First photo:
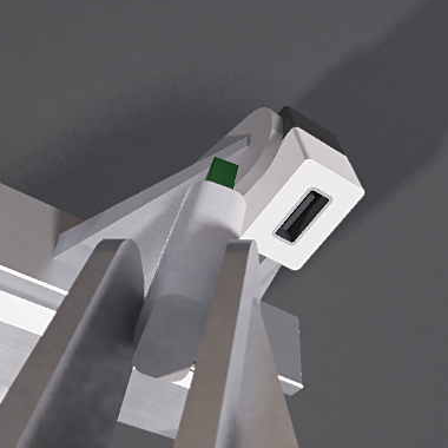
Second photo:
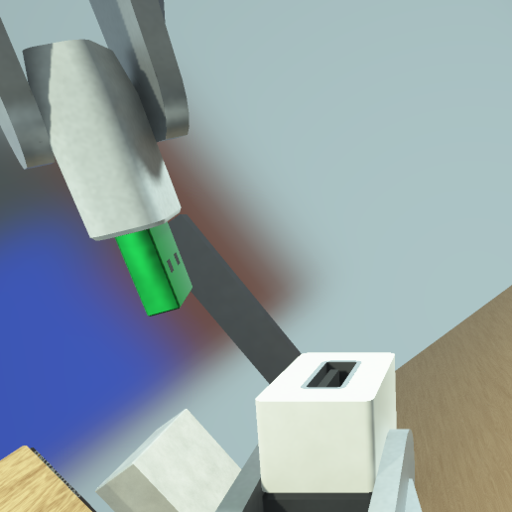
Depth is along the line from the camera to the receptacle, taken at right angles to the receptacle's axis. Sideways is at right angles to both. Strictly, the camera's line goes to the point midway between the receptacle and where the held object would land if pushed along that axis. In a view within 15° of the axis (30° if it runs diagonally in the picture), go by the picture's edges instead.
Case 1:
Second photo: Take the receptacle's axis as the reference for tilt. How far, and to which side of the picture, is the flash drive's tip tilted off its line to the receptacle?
14° to the right

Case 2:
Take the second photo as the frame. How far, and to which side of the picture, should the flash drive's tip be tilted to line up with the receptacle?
14° to the left

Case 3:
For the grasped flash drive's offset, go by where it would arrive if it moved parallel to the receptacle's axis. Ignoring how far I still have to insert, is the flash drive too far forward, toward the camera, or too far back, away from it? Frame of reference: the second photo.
It's too far back.

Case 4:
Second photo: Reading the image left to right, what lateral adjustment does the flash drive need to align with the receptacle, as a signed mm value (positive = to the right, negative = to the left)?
+22 mm

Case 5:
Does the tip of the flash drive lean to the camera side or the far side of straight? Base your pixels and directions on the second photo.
It leans to the far side, by 4°.

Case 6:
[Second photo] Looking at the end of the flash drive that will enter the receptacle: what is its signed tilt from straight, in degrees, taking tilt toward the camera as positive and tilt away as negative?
-4°
